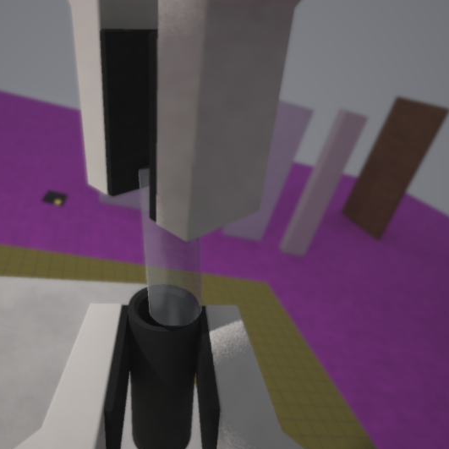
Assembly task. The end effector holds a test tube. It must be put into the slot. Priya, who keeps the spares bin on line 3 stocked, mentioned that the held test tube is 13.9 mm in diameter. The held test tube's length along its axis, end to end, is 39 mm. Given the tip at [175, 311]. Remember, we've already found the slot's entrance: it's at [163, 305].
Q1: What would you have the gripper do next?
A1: Swing the test tube's rear end 4° right and 4° closer to the camera, pivoting on its tip. Shift the test tube 3.2 mm left and 4.3 mm farther from the camera. Then guide it straight in.
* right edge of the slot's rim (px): [189, 306]
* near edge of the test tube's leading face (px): [175, 327]
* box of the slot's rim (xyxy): [137, 289, 189, 324]
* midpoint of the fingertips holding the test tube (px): [168, 195]
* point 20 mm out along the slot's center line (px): [164, 243]
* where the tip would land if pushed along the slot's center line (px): [175, 316]
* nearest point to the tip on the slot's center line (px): [163, 300]
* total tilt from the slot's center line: 6°
